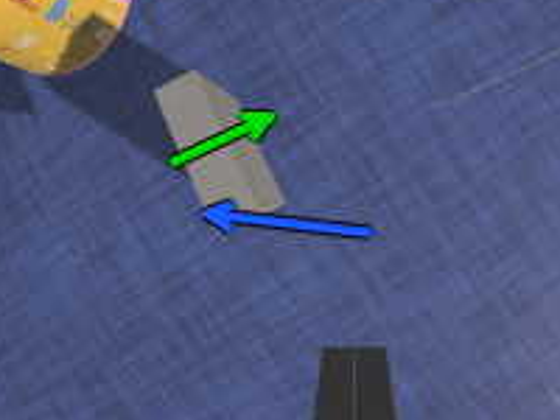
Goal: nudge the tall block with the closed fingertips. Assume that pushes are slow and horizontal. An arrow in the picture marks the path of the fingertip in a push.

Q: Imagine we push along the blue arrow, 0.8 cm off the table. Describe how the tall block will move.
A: It slides, and turns clockwise by about 65° (seen from above).
